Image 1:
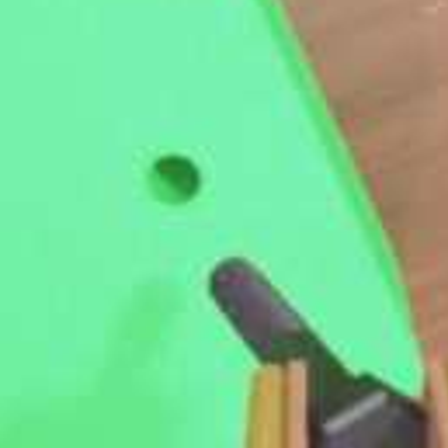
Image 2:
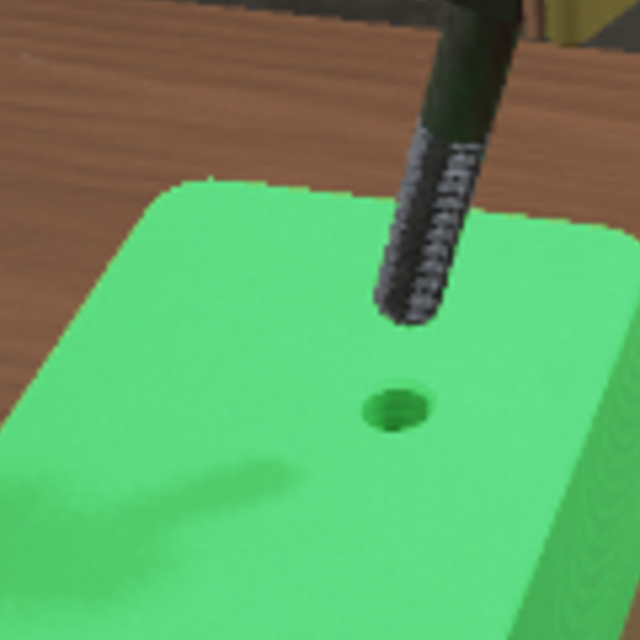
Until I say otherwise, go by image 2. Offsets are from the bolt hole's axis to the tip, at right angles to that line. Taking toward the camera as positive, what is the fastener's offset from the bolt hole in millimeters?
13.0 mm
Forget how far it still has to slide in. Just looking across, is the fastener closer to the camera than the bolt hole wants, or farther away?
closer
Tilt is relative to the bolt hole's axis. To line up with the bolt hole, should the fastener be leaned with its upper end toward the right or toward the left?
Its upper end should be leaned toward the left.
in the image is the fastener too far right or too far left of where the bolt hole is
too far right
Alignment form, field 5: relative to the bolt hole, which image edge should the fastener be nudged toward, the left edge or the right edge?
Left edge
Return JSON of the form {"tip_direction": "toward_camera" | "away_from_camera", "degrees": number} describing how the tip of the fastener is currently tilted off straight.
{"tip_direction": "away_from_camera", "degrees": 13}
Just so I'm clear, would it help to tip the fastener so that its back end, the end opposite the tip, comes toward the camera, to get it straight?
No
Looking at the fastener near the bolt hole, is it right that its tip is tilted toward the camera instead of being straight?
No
